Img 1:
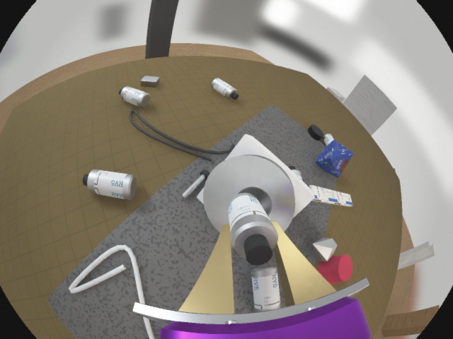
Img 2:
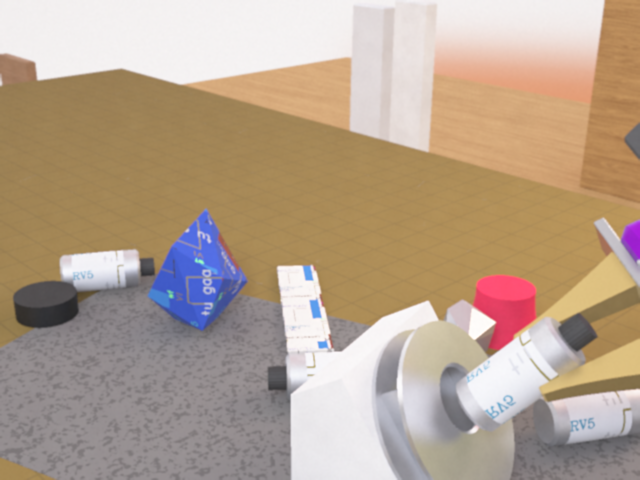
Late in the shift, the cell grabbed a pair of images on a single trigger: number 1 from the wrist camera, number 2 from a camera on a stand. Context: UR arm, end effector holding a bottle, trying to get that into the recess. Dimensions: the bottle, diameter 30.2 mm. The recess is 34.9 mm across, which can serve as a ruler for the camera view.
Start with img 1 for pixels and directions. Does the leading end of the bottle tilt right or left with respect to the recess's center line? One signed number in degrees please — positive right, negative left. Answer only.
-23
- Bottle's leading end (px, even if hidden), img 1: [243, 207]
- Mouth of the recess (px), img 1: [253, 205]
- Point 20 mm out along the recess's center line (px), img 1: [248, 213]
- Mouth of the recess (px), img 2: [461, 397]
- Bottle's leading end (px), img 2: [472, 408]
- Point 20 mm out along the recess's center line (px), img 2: [493, 388]
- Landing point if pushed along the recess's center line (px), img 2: [461, 411]
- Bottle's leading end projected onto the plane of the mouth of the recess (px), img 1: [245, 204]
